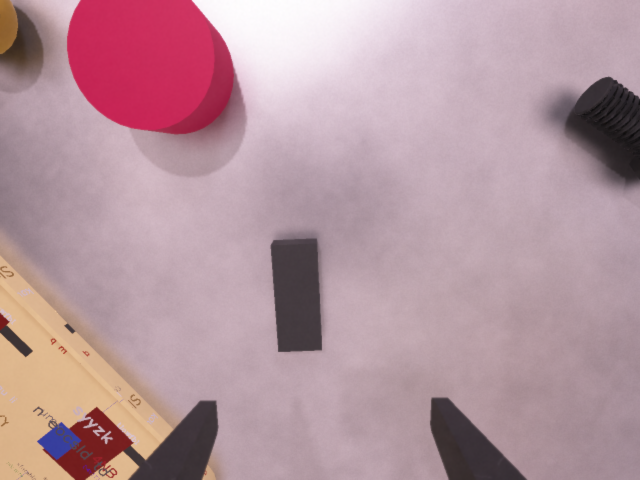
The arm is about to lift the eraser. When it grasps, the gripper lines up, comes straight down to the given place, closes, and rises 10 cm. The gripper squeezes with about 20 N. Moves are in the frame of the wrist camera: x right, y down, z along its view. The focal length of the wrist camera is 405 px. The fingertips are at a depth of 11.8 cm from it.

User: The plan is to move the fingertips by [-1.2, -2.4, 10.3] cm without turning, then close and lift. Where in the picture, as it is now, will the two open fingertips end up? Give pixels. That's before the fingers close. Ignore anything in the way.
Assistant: [243, 289] and [357, 287]

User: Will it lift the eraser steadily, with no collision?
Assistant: Yes.
